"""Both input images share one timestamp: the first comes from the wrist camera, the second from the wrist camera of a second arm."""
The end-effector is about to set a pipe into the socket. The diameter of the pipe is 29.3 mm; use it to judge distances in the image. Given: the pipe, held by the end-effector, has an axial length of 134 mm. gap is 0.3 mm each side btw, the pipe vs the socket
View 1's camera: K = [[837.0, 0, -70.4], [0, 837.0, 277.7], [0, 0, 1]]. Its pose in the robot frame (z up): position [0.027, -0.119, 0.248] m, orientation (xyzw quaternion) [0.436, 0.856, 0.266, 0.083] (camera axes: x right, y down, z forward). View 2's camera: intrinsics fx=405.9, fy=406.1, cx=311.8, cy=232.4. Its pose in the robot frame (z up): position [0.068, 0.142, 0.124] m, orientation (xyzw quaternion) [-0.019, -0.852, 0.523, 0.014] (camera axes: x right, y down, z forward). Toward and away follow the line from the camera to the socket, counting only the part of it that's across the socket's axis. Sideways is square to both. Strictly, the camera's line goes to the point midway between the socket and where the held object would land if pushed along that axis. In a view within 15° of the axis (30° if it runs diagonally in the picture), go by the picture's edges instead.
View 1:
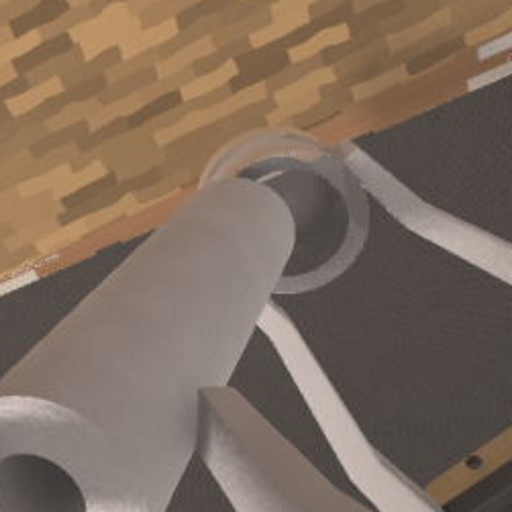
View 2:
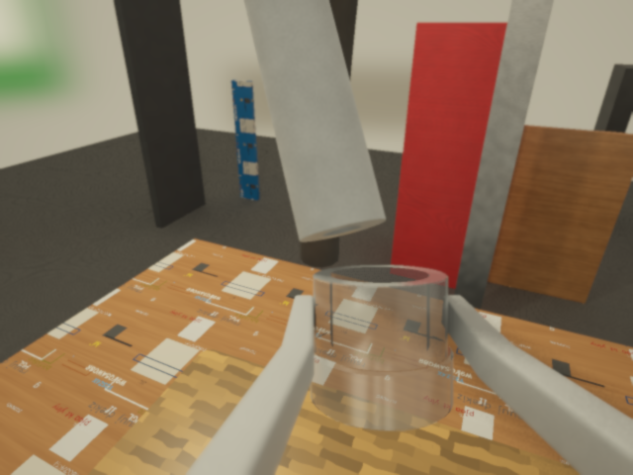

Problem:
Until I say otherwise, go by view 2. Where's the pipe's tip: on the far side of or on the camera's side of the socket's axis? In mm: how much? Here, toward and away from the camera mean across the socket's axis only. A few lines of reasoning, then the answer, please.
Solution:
View 2: tip at [342, 230], socket at [378, 274]
View 1: tip at [234, 232], socket at [288, 223]
Let g be the gap along the axis, d the offset away from view 2's camera, and s the offset to the right in view 2
s ≈ -11.2 mm
In view 2 it looks 14.1 mm out along the axis: 0.99 g + 0.16 d + 0.01 s = 14.1
In view 1 it looks -5.2 mm out along the axis: 0.28 g - 0.96 d - 0.08 s = -5.2
Solving: g = 12.7 mm, d = 10.1 mm
So: 10.1 mm to the far side
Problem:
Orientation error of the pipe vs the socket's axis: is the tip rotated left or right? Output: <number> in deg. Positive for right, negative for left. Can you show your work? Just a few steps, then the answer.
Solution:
Tip at [342, 230]
50 mm back along its center line: [308, 91]
If it were straight, that would be at [340, 76]
The difference has a component of 34.3 px left
At about 2.98 px/mm, that's 34.3 / 2.98 = 11.5 mm
Its rear end leans asin(11.5 / 50) = 13° that way, so its tip points right
So: +13
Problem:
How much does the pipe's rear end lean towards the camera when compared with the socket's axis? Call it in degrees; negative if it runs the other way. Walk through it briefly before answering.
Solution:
If it were straight, the pipe would be seen about 87° from end-on
It's seen about 96° from end-on
Its rear end leans 96 - 87 = 9° away from the camera, so its tip points towards the camera
So: -9
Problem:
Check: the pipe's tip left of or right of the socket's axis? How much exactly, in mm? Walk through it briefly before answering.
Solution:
Tip at [342, 230], socket at [378, 274]
Gap along the axis ≈ 12.8 mm
Pushed straight in, it lands at [343, 269]
Its miss has a component of 35.4 px left
Scale that way ≈ 3.15 px/mm
Offset = 35.4 / 3.15 = 11.2 mm
So: 11.2 mm left
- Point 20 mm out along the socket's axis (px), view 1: [301, 242]
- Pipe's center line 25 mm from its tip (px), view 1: [214, 260]
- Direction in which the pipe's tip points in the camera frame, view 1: [0.49, -0.31, 0.82]
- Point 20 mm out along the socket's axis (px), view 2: [378, 208]
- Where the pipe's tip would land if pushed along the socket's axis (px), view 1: [230, 221]
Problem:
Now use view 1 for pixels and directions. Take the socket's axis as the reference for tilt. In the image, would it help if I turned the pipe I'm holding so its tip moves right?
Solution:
No
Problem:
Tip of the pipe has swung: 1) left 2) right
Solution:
2
